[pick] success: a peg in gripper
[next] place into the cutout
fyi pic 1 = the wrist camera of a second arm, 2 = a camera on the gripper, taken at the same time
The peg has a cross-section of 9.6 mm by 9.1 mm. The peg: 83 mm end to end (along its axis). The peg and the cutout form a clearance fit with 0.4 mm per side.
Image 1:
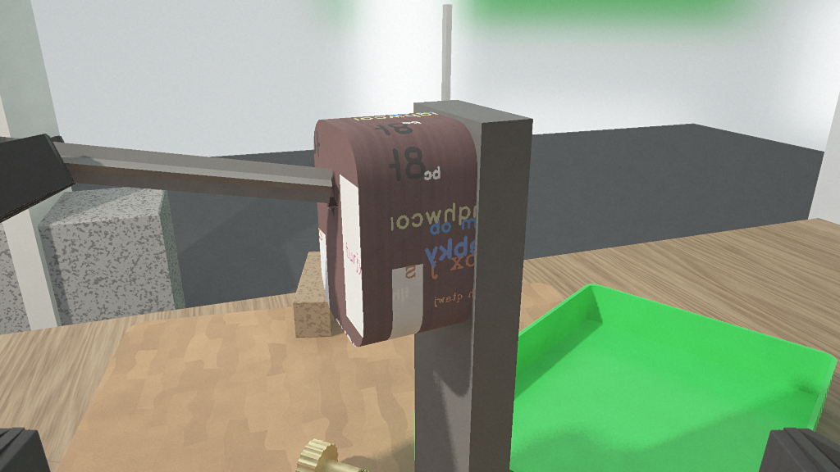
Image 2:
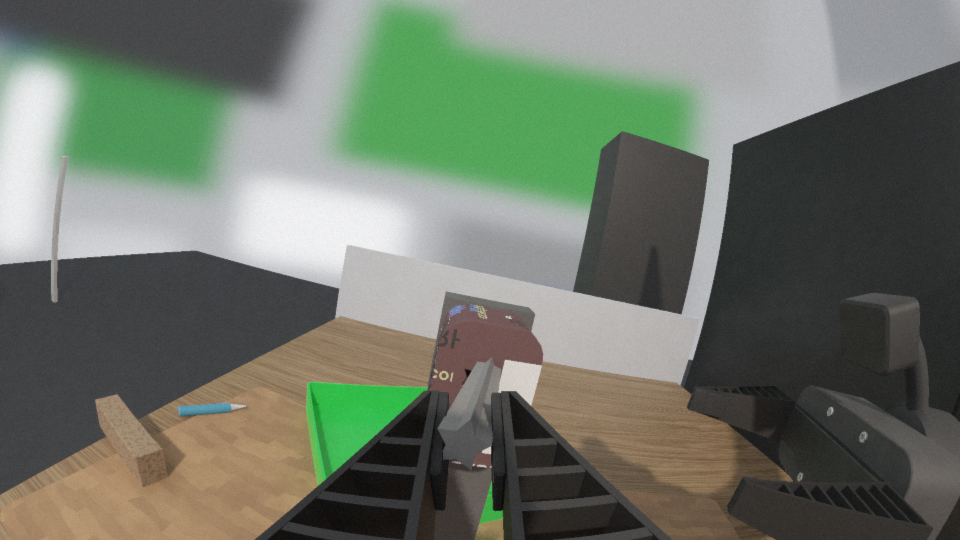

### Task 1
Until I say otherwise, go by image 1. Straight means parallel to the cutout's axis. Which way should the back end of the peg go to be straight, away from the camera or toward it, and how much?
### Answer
Toward the camera, 7 degrees.
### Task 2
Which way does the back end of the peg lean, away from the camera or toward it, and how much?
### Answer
Away from the camera, 7 degrees.
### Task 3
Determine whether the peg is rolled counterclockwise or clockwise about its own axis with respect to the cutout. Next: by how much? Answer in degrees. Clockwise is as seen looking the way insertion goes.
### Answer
counterclockwise, 12°
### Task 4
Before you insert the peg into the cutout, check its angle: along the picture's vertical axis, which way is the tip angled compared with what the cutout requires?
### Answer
Down
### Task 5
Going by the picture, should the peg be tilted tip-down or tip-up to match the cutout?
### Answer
tip-up
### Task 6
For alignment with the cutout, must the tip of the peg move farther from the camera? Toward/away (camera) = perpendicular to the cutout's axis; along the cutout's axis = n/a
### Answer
yes
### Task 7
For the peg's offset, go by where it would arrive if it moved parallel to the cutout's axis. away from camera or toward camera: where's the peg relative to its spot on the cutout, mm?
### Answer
toward camera, 5.4 mm
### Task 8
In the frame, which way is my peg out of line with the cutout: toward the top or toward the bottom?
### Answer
top
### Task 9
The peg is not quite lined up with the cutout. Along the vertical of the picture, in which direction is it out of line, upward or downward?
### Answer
Upward
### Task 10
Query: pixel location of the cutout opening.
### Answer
(331, 200)
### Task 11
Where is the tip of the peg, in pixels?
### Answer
(329, 185)
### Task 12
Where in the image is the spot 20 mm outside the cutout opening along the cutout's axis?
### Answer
(261, 209)
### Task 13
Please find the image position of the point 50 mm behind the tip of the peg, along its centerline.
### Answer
(134, 168)
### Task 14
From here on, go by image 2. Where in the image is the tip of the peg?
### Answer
(488, 369)
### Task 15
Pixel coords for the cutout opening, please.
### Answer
(474, 379)
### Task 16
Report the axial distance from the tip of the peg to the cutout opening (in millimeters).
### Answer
1.3 mm
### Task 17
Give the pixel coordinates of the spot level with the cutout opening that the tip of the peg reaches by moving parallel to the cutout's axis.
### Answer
(487, 368)
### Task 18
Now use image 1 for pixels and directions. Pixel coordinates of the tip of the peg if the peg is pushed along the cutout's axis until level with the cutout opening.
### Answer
(334, 185)
